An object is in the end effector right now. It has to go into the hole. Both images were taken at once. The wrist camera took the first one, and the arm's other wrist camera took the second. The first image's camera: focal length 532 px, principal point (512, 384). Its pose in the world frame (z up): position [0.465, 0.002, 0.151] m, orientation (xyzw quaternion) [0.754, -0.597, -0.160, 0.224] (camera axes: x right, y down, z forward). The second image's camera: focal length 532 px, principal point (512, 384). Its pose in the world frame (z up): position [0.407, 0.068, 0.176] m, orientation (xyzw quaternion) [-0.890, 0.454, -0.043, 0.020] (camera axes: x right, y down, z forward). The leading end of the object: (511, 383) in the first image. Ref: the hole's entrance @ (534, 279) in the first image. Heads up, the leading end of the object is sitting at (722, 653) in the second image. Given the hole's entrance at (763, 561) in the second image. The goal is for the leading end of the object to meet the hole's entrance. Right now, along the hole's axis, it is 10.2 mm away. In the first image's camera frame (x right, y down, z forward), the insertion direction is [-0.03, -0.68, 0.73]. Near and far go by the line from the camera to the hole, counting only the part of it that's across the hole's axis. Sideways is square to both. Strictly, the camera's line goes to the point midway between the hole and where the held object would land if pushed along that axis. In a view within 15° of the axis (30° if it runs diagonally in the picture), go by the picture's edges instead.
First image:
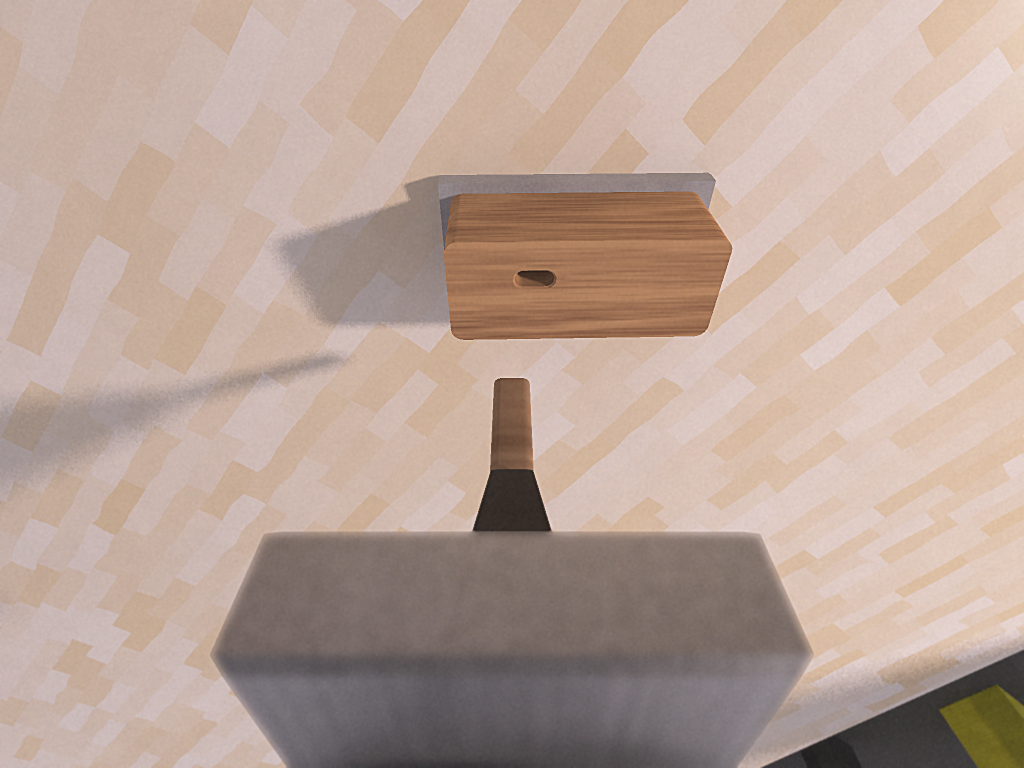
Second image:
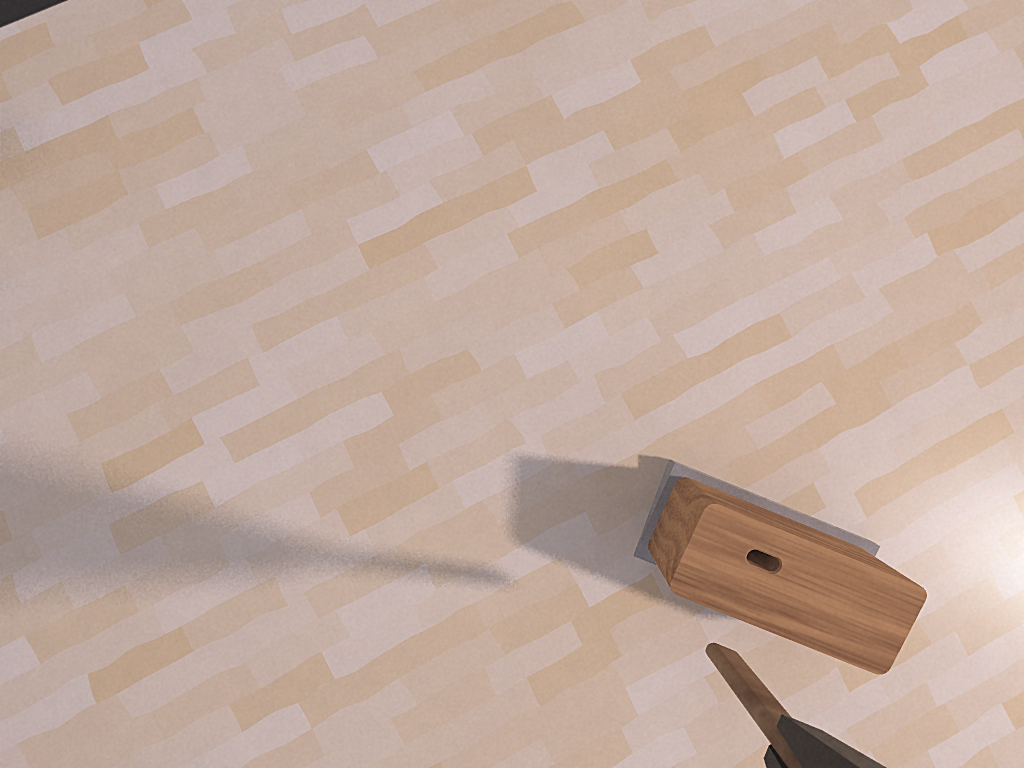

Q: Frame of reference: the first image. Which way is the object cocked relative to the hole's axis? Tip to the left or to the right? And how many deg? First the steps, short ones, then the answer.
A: Tip at (511, 383)
20 mm back along its center line: (511, 436)
If it were straight, that would be at (514, 442)
The difference has a component of 1.6 px to the left
At about 4.37 px/mm, that's 1.6 / 4.37 = 0.4 mm
Its rear end leans asin(0.4 / 20) = 1° that way, so its tip points to the right
=> 1° right

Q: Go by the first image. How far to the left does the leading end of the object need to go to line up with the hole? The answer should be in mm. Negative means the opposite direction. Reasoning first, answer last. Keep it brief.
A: Tip at (511, 383), hole at (534, 279)
Gap along the axis ≈ 10.2 mm
Pushed straight in, it lands at (510, 357)
Its miss has a component of 28.7 px to the left
Scale that way ≈ 3.91 px/mm
Offset = 28.7 / 3.91 = 7.3 mm
=> -7.3

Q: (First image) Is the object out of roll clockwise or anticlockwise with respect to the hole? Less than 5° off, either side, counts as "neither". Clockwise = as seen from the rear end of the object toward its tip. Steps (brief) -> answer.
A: Across its tip, its midline runs from (494, 383) to (529, 383)
Matched to the hole, that would run from (494, 383) to (529, 383)
So it's rolled about 0°
=> neither

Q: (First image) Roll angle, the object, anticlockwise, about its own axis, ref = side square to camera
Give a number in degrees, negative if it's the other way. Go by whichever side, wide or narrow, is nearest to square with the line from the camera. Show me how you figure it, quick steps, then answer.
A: Across its tip, its midline runs from (494, 383) to (529, 383)
Square to the camera, that would run from (494, 383) to (529, 383)
So it's rolled about 0°
=> 0

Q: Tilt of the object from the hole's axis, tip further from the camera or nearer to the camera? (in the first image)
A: Further

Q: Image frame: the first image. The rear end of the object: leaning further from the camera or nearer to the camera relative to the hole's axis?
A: Nearer

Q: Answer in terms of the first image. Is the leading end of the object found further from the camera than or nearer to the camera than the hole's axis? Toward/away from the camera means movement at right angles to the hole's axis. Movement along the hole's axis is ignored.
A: Further

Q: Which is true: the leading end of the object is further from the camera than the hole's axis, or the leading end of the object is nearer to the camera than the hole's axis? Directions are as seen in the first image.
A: Further
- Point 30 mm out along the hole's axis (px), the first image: (543, 360)
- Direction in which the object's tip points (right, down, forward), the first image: [0.00, -0.60, 0.80]
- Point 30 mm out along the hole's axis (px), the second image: (826, 620)
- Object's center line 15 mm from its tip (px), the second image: (747, 686)
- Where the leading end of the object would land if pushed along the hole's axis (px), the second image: (708, 631)

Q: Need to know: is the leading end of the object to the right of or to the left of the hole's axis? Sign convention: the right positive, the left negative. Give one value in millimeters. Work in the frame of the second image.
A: -24.2

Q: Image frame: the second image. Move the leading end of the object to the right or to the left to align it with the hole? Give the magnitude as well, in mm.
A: 24.2 mm right

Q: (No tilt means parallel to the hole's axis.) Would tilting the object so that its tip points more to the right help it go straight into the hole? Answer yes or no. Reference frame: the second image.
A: yes

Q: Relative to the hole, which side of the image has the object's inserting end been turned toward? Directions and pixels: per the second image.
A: Left
